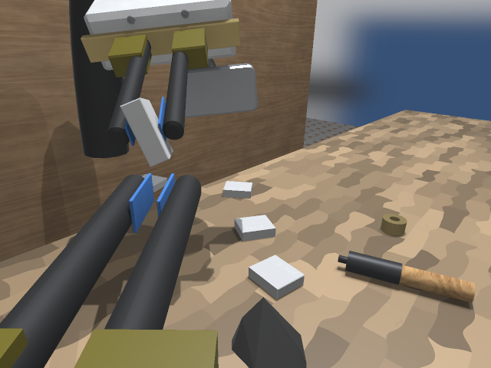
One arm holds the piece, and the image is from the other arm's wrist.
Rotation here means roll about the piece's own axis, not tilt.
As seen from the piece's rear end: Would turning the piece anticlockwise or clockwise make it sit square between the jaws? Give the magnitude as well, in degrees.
Anticlockwise, 16°
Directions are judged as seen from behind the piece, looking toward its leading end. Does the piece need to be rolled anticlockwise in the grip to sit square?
Yes
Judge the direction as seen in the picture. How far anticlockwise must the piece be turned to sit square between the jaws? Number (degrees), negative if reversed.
-16
